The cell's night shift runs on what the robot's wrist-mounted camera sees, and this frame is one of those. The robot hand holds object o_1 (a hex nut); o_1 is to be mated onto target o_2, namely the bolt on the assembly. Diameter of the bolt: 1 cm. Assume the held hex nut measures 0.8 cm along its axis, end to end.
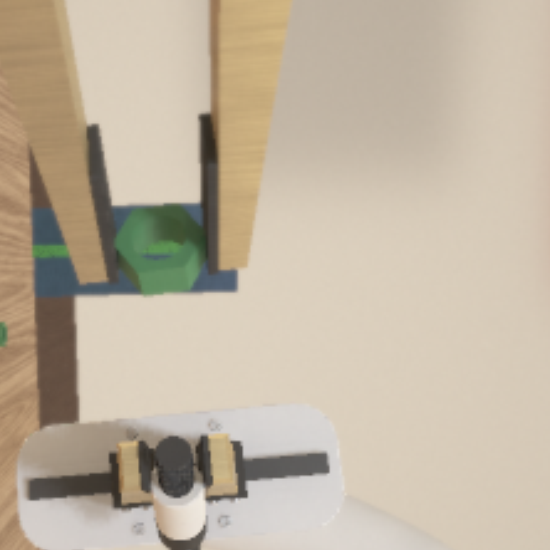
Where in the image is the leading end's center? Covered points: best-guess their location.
(163, 262)
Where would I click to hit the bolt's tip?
(173, 452)
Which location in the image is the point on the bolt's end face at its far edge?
(171, 435)
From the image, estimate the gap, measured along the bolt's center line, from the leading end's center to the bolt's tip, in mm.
63
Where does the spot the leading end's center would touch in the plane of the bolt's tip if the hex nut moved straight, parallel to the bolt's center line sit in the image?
(176, 405)
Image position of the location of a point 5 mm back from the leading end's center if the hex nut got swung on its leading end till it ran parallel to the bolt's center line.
(162, 247)
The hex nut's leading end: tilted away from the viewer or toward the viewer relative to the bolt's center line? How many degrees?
0.9 degrees away
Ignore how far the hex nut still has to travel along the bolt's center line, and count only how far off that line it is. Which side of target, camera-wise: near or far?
Far.
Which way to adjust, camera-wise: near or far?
Near.
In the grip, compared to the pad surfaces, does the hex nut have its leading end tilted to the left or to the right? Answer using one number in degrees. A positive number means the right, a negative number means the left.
3.7
